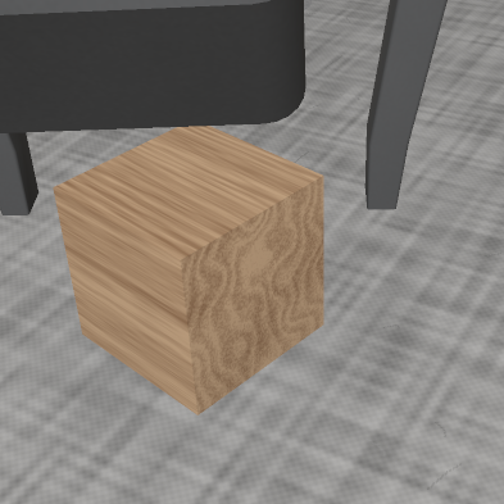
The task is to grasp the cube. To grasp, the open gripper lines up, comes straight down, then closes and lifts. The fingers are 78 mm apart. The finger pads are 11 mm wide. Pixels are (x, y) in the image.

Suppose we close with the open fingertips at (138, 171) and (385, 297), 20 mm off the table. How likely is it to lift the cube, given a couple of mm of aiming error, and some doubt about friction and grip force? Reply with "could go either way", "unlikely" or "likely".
likely
